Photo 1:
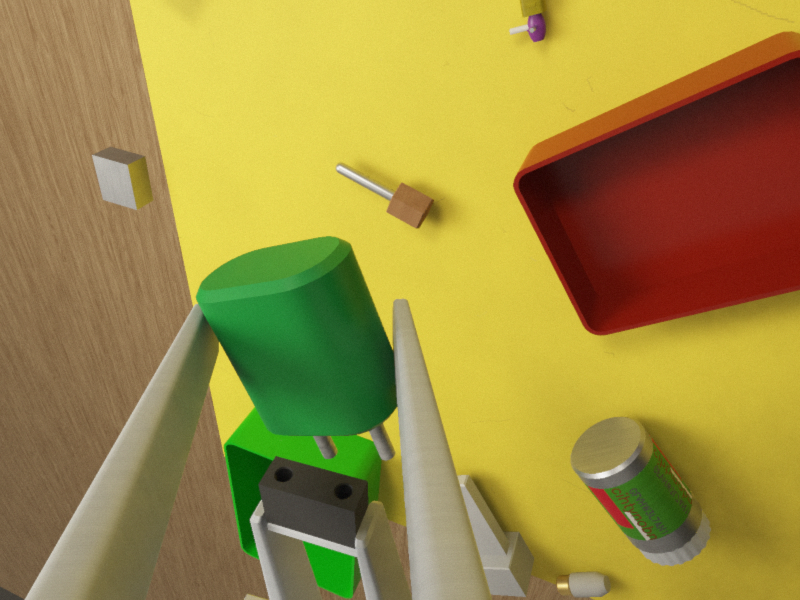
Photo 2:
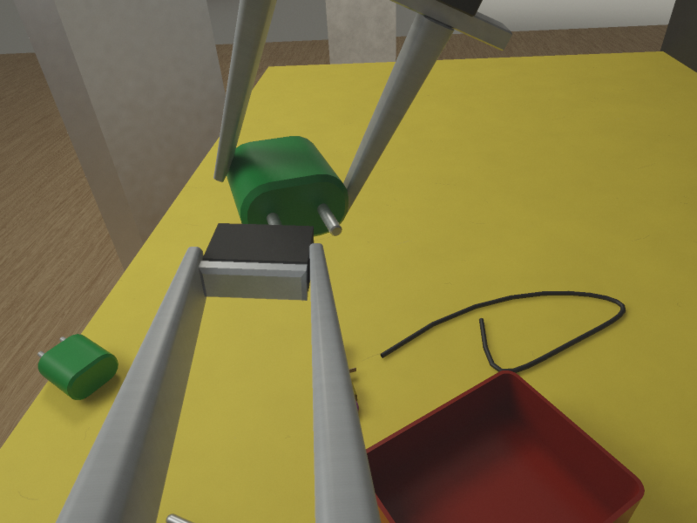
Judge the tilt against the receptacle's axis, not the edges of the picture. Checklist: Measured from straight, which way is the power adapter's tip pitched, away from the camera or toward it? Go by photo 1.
The tip is pitched 12° toward the camera.
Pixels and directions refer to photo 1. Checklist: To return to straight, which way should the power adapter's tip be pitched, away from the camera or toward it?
The tip should be pitched 12° away from the camera.
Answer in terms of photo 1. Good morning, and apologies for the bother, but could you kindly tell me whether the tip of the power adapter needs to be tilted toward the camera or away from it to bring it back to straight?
Away
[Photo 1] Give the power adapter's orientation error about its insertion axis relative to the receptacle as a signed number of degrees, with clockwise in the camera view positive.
2°
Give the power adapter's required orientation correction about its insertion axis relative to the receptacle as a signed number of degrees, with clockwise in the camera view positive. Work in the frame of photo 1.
-2°
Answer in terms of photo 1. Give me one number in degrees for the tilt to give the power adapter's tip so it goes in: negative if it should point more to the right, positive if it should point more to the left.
+17°
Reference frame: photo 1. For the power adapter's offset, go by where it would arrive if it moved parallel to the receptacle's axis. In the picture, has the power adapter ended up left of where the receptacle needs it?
No
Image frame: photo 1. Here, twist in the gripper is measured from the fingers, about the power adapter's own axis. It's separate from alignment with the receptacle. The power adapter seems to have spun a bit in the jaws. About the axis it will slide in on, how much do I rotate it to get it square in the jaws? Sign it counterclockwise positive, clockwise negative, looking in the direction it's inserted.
24°
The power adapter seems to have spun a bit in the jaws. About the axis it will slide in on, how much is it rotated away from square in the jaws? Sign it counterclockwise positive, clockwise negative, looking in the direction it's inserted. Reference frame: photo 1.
-24°
